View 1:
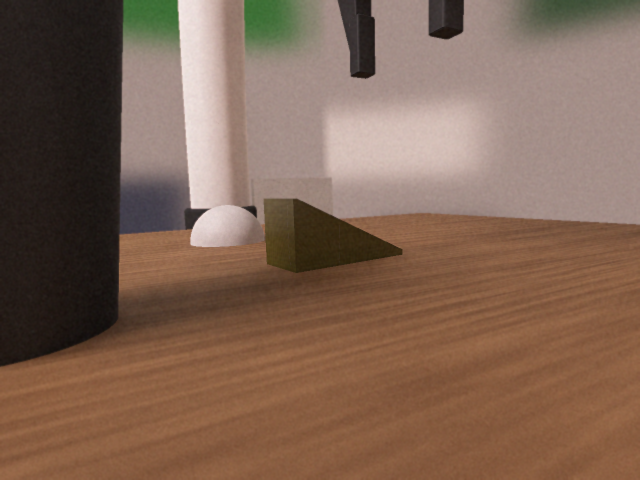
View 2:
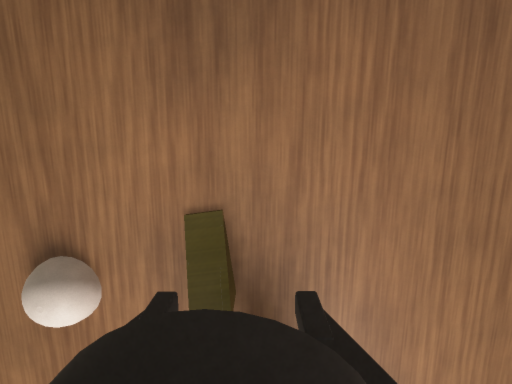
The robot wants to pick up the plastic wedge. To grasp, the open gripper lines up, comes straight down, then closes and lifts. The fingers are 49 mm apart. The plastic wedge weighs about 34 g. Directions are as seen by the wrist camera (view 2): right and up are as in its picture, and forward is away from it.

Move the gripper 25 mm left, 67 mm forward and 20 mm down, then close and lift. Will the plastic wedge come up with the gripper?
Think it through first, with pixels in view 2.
Open fingertips: (169, 292) and (242, 292)
Their height above the table: 34 mm
Way in: clear.
Between the pads: nothing. They close 7 mm short of it.
Answer: No.

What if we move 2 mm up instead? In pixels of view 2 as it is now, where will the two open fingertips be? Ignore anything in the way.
(178, 297) and (294, 296)

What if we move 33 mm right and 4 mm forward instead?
(257, 299) and (370, 298)
